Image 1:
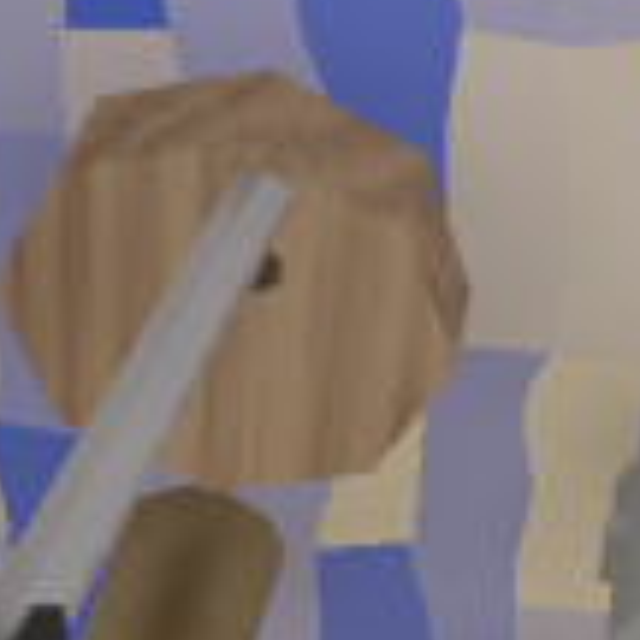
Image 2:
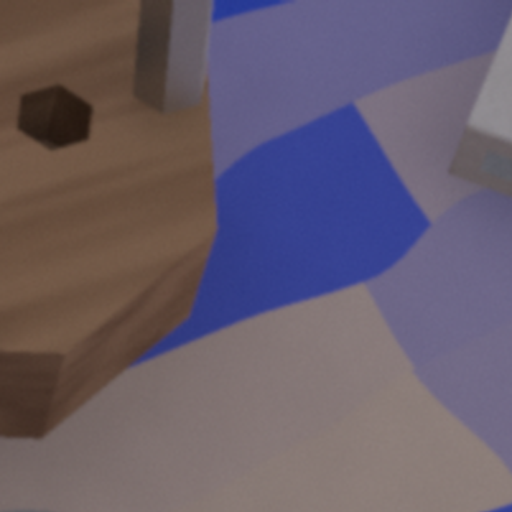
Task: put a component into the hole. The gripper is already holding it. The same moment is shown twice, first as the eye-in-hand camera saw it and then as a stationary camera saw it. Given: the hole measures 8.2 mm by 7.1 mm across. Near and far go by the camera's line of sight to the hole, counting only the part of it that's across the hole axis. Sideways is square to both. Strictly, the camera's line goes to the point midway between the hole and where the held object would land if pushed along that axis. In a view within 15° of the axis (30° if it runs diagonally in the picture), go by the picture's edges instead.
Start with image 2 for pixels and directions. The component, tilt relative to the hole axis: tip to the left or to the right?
right
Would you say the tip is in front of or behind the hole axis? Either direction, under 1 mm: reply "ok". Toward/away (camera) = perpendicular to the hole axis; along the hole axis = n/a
behind
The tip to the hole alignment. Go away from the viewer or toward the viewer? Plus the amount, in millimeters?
6.3 mm toward
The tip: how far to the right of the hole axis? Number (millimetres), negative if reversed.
9.9
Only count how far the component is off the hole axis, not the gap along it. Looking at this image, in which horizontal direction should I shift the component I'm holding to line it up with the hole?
To the left.
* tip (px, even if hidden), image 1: [263, 192]
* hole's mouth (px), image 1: [250, 267]
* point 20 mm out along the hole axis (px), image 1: [207, 386]
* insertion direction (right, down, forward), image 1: [0.05, -0.54, 0.84]
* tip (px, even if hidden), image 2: [168, 88]
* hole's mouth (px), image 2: [55, 117]
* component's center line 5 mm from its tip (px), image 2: [171, 53]
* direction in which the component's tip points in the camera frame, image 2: [0.07, 0.56, 0.83]
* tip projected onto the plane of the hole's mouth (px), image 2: [167, 92]
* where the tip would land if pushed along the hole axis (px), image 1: [264, 188]
